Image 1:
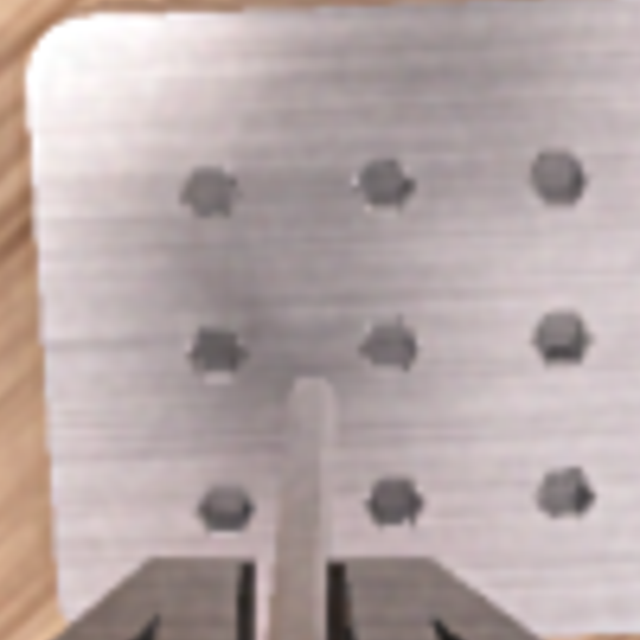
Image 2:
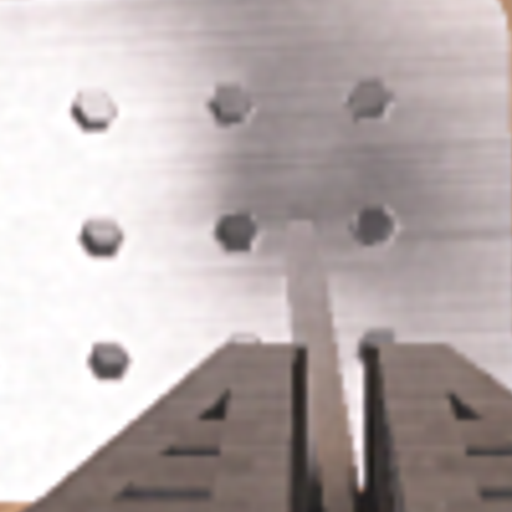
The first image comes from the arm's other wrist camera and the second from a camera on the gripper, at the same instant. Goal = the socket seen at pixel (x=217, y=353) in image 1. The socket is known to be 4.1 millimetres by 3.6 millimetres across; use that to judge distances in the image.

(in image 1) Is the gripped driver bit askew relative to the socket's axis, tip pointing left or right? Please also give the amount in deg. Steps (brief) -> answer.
Tip at [312, 395]
30 mm back along its center line: [303, 556]
If it were straight, that would be at [327, 555]
The difference has a component of 23.6 px left
At about 17.41 px/mm, that's 23.6 / 17.41 = 1.4 mm
Its rear end leans asin(1.4 / 30) = 3° that way, so its tip points right
=> right, 3°

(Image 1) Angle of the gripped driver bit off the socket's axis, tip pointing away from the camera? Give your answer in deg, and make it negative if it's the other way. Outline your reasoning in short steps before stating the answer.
If it were straight, the gripped driver bit would be seen about 18° from end-on
It's seen about 18° from end-on
Its rear end leans 18 - 18 = 0°
=> 0

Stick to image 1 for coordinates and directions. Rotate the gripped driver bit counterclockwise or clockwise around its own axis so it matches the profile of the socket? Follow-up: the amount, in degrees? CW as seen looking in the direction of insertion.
Can't tell exactly from this view: probably between 10° clockwise and 24° counterclockwise. A closer look or another angle would help.
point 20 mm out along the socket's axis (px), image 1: [211, 441]
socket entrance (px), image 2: [374, 227]
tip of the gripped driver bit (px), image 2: [300, 234]
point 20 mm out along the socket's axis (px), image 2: [384, 304]
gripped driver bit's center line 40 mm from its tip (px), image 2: [325, 427]
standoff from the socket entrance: 6.0 mm
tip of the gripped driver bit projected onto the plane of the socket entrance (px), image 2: [300, 214]
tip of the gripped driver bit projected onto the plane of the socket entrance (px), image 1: [310, 370]

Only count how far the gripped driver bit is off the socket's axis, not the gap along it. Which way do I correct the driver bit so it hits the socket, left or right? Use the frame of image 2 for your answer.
right

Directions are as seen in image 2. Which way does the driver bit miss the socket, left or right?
left
